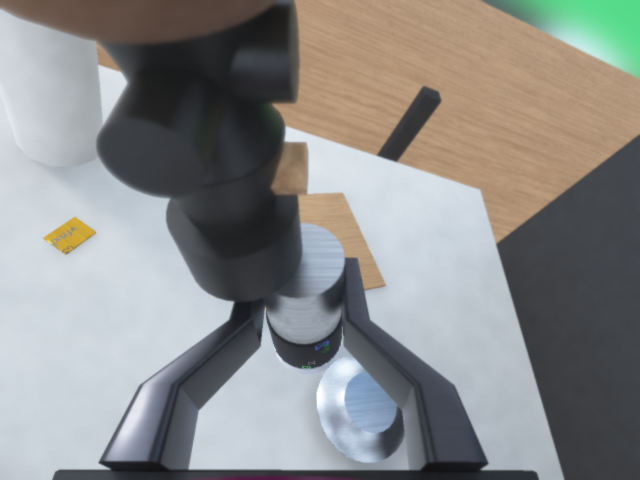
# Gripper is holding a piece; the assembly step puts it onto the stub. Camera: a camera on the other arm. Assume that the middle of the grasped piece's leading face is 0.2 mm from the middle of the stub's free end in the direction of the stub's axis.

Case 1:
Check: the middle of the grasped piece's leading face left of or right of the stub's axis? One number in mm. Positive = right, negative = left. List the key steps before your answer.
Leading end at (246, 252), stub at (299, 258)
Gap along the axis ≈ 0.2 mm
Pushed straight on, it lands at (246, 252)
Its miss has a component of 50.8 px left
Scale that way ≈ 3.9 px/mm
Offset = 50.8 / 3.9 = 13.0 mm
=> -13.0
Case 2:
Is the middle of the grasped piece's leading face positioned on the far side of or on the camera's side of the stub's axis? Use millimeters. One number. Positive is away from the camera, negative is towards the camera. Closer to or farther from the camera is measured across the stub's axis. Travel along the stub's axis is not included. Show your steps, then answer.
Leading end at (246, 252), stub at (299, 258)
Gap along the axis ≈ 0.2 mm
Pushed straight on, it lands at (246, 252)
Its miss has a component of 16.0 px away from the camera
Scale that way ≈ 3.17 px/mm
Offset = 16.0 / 3.17 = 5.0 mm
=> 5.0
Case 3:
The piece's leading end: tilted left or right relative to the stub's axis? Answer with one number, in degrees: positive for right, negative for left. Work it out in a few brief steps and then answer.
Leading end at (246, 252)
50 mm back along its center line: (194, 72)
If it were straight, that would be at (194, 72)
The difference has a component of 0.0 px right
At about 6.44 px/mm, that's 0.0 / 6.44 = 0.0 mm
Its rear end leans asin(0.0 / 50) = 0° that way
=> 0
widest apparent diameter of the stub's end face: 90 px
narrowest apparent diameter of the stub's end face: 75 px
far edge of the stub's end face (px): (291, 224)
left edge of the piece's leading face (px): (189, 263)
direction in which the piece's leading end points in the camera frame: [0.01, 0.59, 0.81]
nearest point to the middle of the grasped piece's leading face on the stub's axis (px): (299, 257)
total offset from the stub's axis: 14.0 mm
